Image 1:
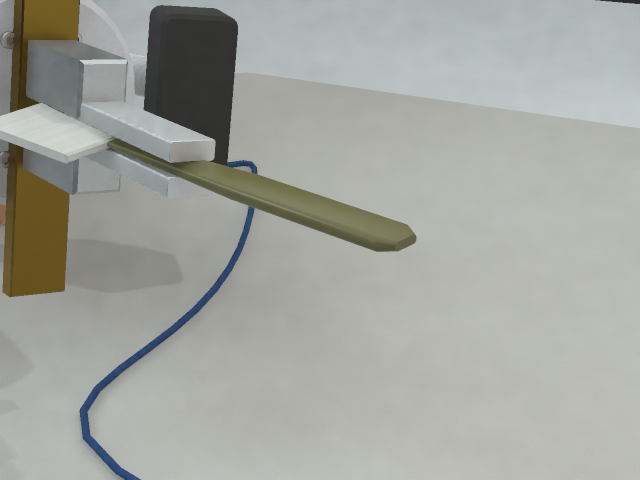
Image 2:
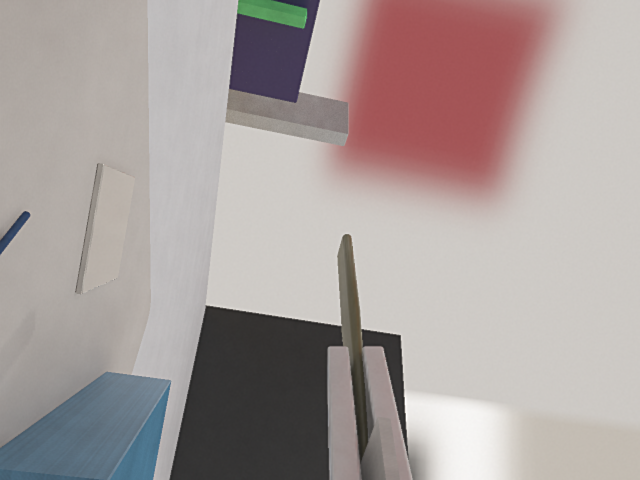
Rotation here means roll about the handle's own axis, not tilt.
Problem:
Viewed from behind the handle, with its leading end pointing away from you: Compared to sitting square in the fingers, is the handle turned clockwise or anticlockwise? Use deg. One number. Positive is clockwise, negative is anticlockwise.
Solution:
13

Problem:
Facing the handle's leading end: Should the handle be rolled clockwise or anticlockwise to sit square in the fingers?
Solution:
clockwise

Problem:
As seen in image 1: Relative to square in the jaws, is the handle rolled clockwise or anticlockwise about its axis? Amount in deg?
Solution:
13° anticlockwise

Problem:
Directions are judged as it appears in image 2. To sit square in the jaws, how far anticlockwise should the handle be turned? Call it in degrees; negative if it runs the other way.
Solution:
13
